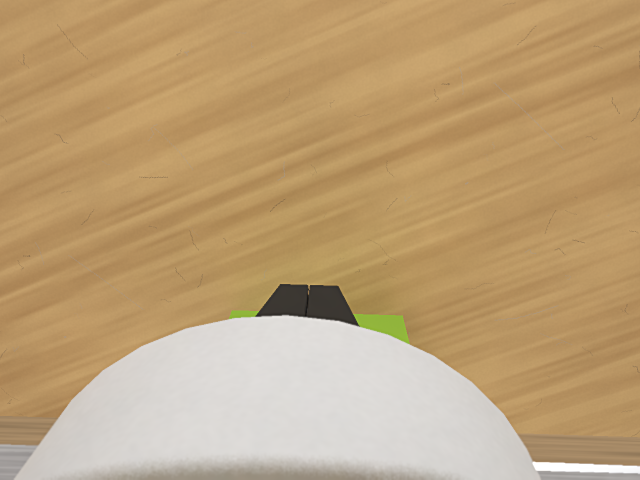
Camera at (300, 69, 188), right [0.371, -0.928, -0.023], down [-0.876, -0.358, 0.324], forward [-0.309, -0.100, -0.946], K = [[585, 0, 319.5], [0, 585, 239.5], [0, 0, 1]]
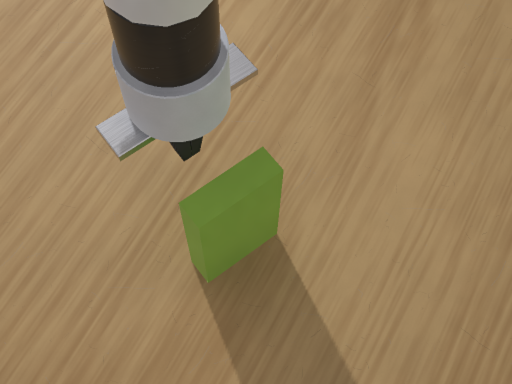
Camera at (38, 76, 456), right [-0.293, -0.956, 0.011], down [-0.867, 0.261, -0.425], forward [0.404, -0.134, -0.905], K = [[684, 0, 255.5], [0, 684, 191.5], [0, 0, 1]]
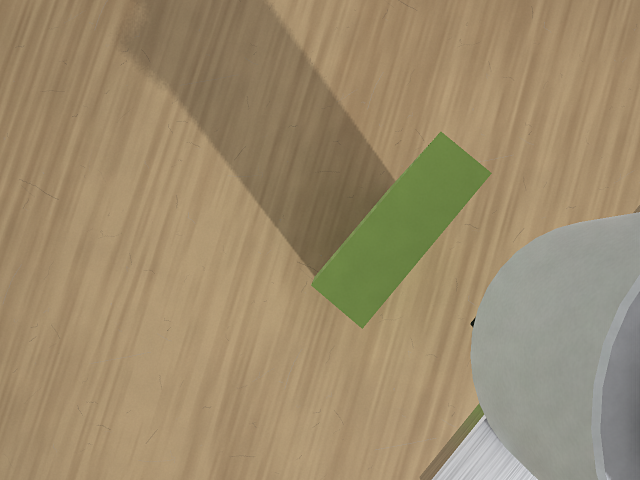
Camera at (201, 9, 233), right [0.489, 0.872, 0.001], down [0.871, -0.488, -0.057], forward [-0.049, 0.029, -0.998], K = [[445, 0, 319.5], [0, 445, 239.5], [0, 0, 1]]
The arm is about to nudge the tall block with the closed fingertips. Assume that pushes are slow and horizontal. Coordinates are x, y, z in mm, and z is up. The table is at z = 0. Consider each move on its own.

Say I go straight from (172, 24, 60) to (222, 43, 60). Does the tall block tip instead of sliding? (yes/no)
yes

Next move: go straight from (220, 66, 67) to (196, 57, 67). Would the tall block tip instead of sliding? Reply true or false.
true
